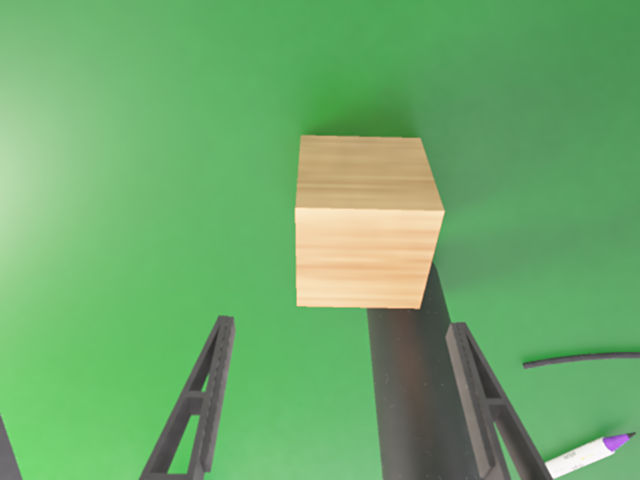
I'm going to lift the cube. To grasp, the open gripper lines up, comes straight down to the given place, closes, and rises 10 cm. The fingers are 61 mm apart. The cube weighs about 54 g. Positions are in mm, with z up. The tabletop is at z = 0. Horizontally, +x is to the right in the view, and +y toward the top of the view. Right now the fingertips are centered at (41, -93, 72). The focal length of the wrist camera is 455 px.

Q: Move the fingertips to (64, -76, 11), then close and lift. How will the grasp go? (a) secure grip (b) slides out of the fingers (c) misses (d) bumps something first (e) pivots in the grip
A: d
